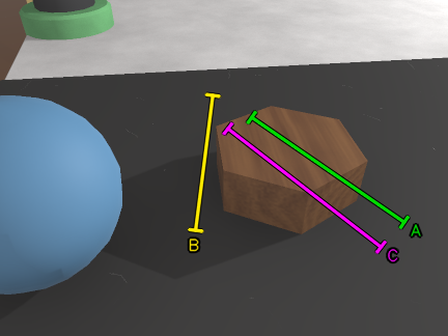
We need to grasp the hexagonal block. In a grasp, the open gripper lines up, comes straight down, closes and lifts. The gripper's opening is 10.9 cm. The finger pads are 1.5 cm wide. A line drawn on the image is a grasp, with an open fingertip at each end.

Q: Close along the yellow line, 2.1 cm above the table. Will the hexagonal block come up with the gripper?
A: No
